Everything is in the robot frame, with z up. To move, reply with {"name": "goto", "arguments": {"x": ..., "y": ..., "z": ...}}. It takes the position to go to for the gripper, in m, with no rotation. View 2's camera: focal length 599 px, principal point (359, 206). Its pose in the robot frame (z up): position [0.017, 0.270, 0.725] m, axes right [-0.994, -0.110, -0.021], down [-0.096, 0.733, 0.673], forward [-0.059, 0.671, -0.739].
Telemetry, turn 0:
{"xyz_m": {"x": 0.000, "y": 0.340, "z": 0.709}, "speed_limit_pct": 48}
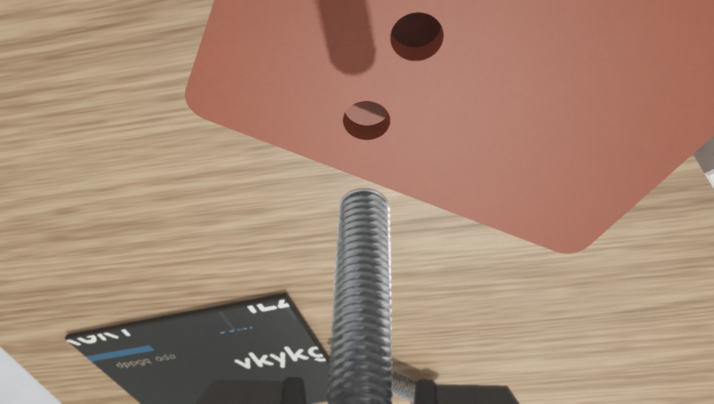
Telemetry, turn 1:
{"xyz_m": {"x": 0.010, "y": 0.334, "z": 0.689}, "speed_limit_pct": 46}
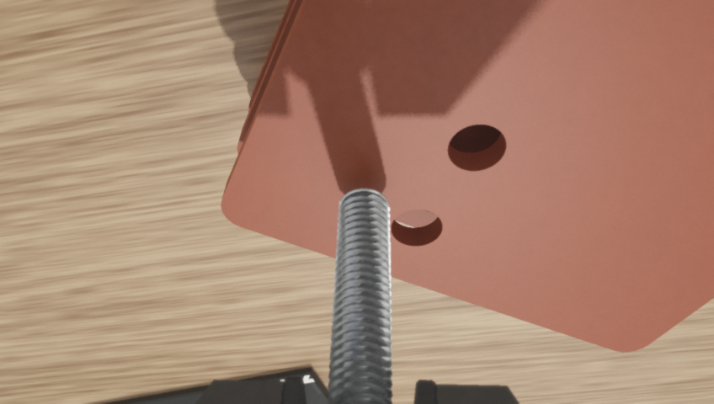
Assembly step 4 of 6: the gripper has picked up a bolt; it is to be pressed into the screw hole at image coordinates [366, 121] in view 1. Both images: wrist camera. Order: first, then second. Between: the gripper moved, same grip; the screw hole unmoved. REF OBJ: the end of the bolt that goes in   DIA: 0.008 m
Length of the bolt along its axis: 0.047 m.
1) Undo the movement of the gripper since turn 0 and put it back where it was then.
{"name": "goto", "arguments": {"x": 0.000, "y": 0.340, "z": 0.709}}
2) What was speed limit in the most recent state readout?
46%
